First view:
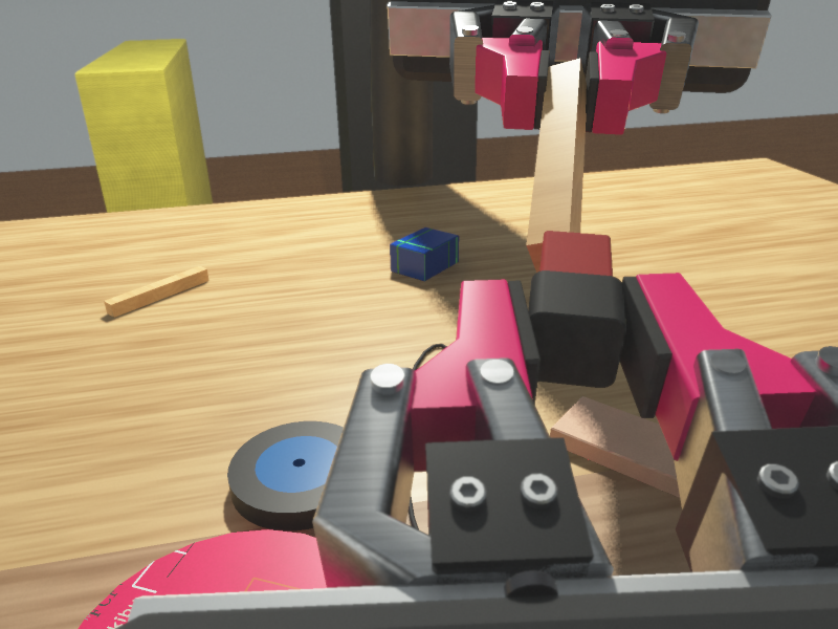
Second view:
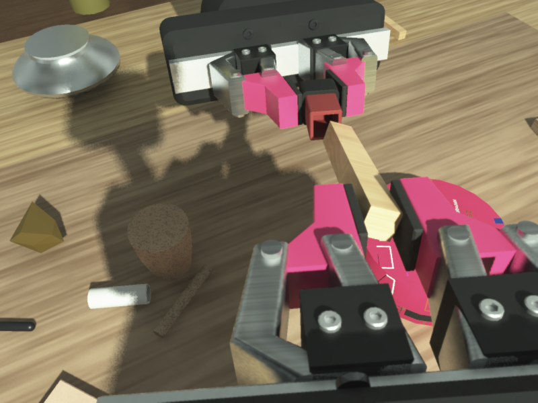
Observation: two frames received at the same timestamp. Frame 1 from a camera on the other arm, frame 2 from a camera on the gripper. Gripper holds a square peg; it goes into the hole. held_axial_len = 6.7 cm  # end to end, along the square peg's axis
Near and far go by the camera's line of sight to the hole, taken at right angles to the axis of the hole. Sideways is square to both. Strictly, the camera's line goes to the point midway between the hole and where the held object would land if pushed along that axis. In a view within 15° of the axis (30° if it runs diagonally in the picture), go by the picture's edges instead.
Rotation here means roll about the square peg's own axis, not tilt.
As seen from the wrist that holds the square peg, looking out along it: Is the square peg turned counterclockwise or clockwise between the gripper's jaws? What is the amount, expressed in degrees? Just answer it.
19 degrees clockwise
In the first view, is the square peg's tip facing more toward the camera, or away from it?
toward
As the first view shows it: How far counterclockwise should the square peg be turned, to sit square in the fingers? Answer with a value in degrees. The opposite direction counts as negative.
-19
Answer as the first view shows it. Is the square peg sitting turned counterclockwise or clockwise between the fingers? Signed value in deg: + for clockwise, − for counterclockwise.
-19
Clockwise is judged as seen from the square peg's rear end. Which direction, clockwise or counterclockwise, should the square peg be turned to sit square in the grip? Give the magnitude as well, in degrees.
19 degrees counterclockwise
